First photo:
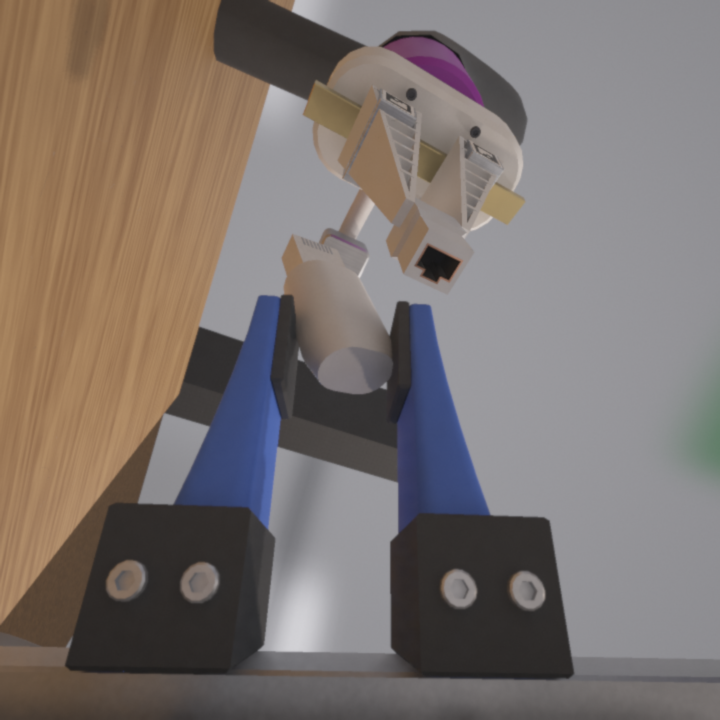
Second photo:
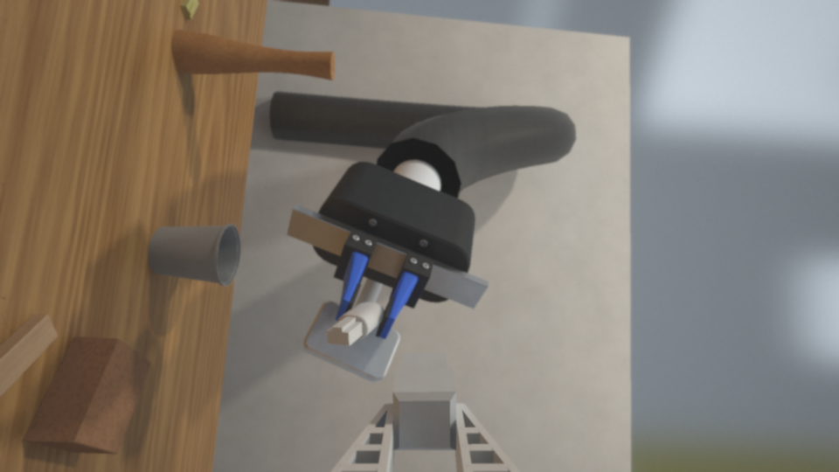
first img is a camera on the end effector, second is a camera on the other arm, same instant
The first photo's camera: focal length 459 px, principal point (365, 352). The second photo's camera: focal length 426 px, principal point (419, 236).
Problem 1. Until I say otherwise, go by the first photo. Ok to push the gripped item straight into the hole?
No. Tilt the gripped item's tail end 10 deg left and 14 deg to the near side, pivoting on its leading end. Move the gripped item 32.9 mm right and 24.6 mm to the far side. Then slide it straight in.
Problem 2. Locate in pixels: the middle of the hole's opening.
(438, 263)
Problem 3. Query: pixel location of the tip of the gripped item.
(309, 253)
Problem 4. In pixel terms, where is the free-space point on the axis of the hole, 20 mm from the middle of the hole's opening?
(452, 288)
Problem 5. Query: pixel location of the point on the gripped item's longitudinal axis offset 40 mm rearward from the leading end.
(354, 366)
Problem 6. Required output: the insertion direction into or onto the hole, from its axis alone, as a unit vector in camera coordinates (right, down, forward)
[-0.06, -0.52, 0.85]
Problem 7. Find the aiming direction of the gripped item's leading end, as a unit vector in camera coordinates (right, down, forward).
[-0.29, -0.65, 0.71]
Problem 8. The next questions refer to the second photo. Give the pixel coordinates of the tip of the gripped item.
(337, 338)
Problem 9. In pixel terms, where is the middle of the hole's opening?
(424, 373)
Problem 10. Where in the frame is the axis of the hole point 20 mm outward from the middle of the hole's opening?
(424, 354)
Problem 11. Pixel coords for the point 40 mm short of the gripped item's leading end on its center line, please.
(371, 311)
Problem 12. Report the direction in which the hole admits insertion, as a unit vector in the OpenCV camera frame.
[-0.01, 0.09, -1.00]
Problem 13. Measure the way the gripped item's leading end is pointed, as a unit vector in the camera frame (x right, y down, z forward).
[-0.30, 0.15, -0.94]
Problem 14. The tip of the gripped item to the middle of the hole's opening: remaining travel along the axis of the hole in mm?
31.3 mm
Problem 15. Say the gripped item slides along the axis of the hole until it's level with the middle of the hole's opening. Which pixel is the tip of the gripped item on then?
(322, 363)
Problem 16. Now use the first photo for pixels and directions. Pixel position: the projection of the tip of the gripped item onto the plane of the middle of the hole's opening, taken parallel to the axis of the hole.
(314, 217)
